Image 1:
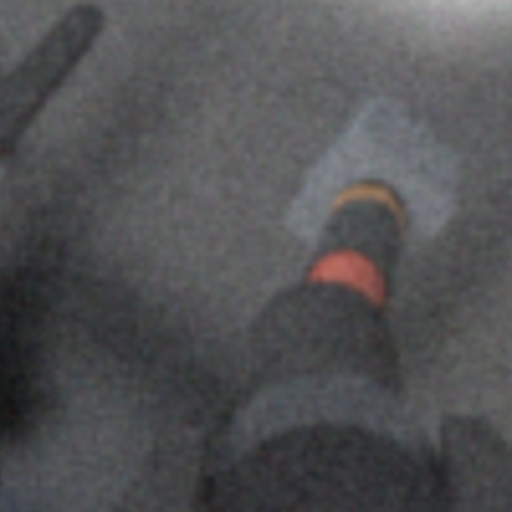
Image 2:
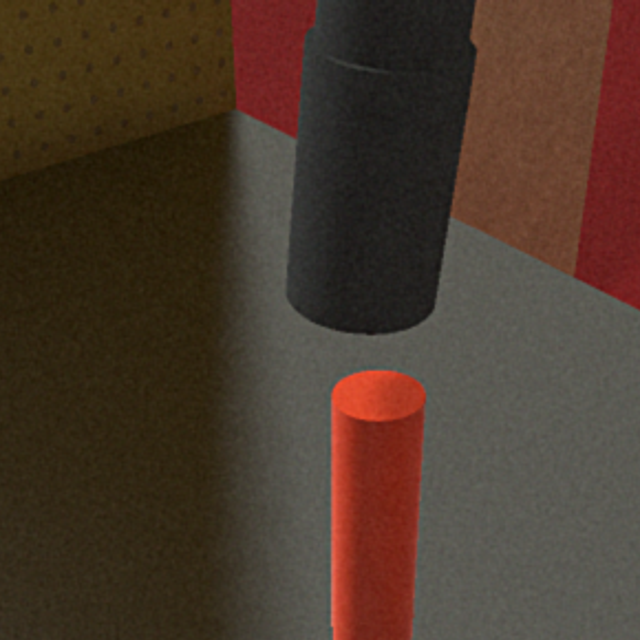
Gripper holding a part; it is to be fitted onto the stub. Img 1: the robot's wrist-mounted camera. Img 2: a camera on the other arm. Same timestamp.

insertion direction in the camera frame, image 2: [0.05, 0.73, 0.68]
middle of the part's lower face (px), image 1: (321, 347)
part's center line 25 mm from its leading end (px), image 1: (323, 418)
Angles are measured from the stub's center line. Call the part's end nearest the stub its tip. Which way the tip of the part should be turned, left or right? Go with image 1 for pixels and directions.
It should be turned to the right.
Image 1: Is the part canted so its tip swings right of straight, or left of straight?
Left
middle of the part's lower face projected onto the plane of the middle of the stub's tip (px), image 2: (358, 379)
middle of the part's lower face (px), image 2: (360, 298)
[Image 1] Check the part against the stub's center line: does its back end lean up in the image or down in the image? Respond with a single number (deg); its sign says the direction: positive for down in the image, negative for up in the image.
3
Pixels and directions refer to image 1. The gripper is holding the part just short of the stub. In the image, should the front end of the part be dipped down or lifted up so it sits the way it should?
down
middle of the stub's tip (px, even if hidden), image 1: (324, 361)
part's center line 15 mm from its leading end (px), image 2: (377, 150)
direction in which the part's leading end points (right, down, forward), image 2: [-0.05, 0.73, 0.69]
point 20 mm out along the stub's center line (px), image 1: (311, 404)
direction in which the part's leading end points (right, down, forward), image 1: [0.04, -0.18, 0.98]
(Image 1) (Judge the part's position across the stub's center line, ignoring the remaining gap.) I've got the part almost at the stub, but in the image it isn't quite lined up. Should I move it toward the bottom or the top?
bottom
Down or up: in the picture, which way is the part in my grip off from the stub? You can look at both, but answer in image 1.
up
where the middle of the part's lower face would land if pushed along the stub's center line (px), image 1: (326, 329)
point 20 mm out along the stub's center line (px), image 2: (383, 210)
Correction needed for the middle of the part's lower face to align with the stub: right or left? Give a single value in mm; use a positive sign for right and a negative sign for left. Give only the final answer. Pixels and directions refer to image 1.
-0.3
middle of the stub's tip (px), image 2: (378, 394)
